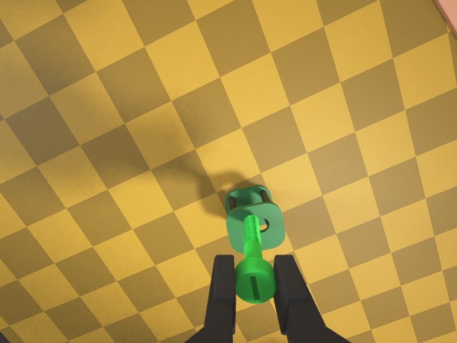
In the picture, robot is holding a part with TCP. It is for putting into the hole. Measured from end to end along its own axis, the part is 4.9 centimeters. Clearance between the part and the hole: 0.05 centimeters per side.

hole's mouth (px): (261, 225)
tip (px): (251, 221)
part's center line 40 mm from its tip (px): (254, 270)
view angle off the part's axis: 28°
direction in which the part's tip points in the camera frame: [0.08, -0.30, 0.95]
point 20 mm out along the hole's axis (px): (268, 244)
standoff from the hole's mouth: 4 mm
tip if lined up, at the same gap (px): (262, 228)
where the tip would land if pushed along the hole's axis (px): (250, 218)
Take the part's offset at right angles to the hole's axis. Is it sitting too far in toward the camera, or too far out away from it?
Too far in toward the camera
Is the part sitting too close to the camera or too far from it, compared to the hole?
Too close
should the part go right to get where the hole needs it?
yes
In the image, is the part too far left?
Yes
